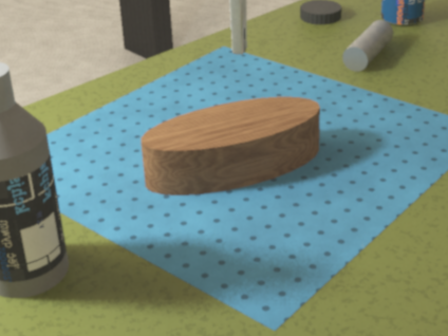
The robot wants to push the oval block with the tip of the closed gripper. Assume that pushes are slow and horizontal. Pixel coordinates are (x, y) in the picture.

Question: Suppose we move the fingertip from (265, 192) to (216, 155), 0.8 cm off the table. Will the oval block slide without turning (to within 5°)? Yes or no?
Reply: No
